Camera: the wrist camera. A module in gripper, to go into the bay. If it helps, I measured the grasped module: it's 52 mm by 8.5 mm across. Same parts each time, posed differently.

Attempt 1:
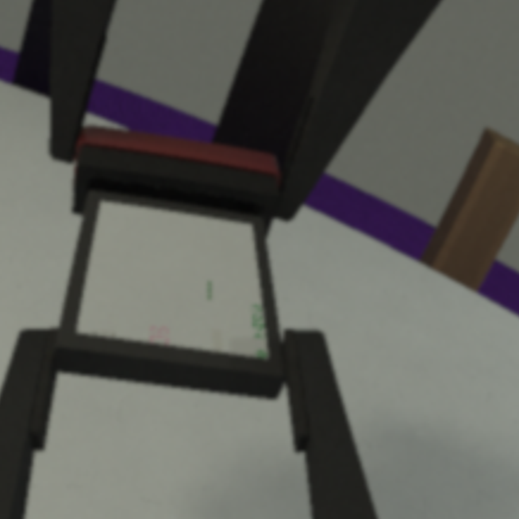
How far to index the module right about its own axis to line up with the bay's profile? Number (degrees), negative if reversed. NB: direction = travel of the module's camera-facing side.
0.0
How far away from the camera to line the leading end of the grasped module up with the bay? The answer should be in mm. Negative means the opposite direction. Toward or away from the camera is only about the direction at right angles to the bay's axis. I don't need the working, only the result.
0.4
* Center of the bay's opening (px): [175, 204]
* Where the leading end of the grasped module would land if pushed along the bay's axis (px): [175, 202]

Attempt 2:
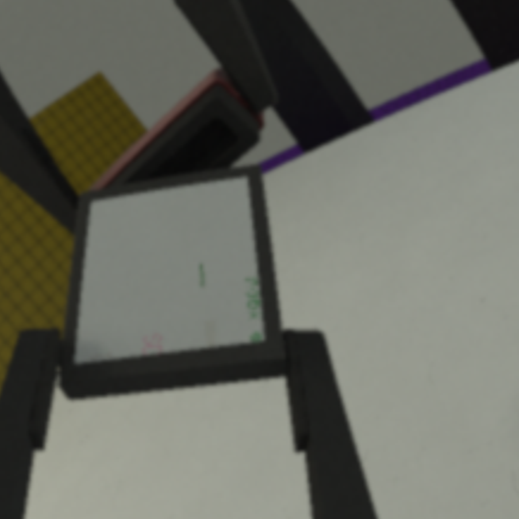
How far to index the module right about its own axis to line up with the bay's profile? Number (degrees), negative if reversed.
-35.3
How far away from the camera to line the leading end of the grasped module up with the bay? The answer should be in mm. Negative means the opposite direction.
2.2
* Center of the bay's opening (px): [162, 186]
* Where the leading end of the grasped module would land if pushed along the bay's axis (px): [172, 181]

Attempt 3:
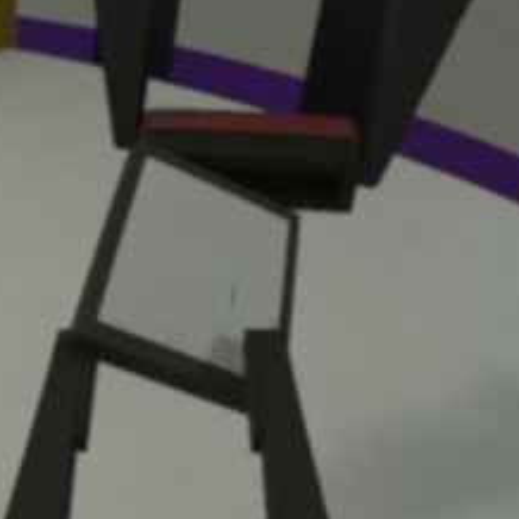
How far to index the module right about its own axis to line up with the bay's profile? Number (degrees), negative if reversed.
-25.7
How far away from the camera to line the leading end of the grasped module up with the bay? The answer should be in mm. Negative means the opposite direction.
0.6
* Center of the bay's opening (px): [250, 182]
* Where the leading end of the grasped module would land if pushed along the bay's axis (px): [216, 180]

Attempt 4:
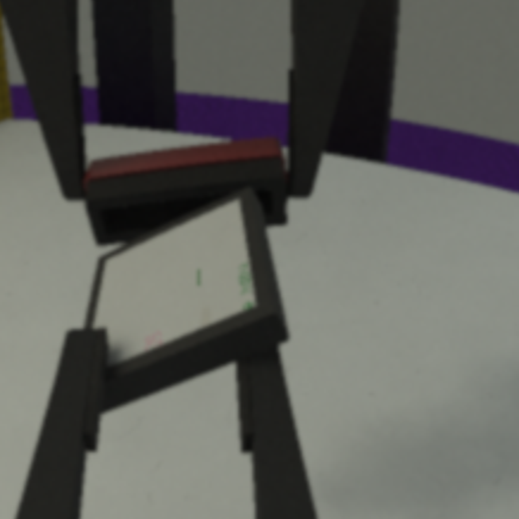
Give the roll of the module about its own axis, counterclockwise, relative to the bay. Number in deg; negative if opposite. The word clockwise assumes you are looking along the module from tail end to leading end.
19.3
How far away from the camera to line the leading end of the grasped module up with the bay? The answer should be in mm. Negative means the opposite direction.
-1.9
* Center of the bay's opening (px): [186, 212]
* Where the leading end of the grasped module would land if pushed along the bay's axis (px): [177, 217]

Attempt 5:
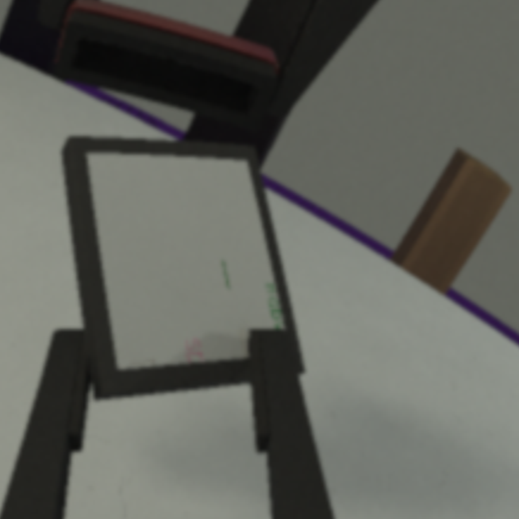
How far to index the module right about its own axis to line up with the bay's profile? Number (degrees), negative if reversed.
-2.6
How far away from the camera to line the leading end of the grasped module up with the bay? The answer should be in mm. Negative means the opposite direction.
-11.2
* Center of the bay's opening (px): [166, 75]
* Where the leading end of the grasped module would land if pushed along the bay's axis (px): [164, 110]

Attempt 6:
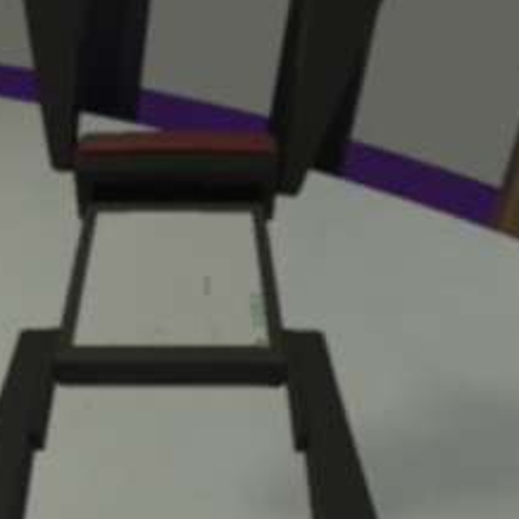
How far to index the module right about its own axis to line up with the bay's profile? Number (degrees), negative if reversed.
0.0
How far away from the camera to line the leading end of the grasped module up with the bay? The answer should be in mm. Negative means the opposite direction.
0.0
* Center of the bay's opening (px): [175, 195]
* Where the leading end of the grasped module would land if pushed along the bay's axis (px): [175, 195]

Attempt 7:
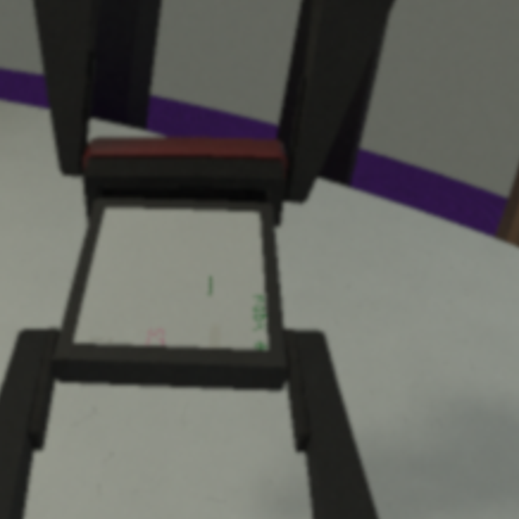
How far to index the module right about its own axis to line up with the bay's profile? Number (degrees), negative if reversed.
0.0
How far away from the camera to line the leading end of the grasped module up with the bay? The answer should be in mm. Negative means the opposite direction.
2.8
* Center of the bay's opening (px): [183, 201]
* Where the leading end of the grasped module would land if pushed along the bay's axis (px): [183, 193]

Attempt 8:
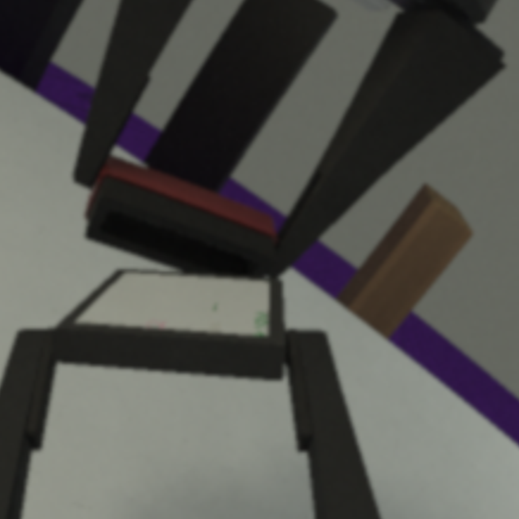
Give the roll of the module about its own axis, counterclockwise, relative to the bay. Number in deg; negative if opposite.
23.8
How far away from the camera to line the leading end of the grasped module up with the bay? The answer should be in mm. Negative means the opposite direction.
-2.7
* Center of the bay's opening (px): [181, 248]
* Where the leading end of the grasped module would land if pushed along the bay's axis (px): [197, 254]
